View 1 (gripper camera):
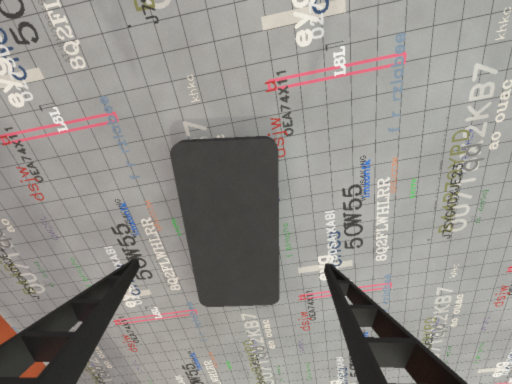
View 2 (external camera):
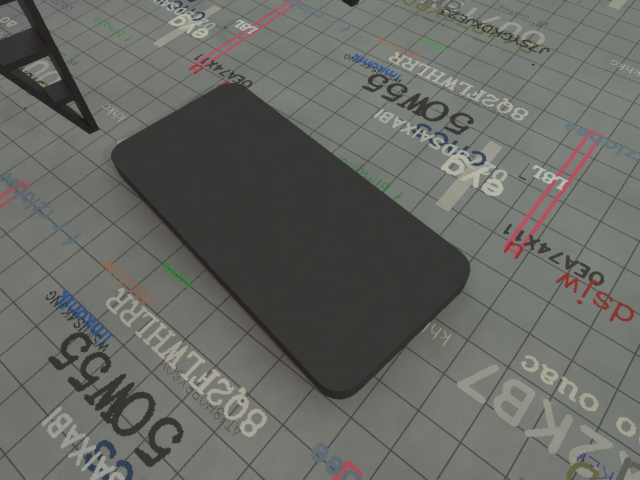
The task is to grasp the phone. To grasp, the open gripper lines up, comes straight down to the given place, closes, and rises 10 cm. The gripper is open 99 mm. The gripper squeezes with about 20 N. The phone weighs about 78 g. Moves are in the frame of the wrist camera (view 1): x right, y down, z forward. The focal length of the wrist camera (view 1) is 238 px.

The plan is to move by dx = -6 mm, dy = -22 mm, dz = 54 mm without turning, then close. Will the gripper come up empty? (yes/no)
no

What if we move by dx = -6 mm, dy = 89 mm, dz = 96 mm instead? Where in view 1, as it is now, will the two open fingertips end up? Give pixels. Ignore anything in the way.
(183, 327) and (289, 329)

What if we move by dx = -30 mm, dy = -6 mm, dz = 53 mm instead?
(133, 234) and (265, 237)

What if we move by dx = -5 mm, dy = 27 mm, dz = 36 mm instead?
(157, 287) and (301, 290)

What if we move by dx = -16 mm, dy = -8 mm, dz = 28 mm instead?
(135, 237) and (287, 241)
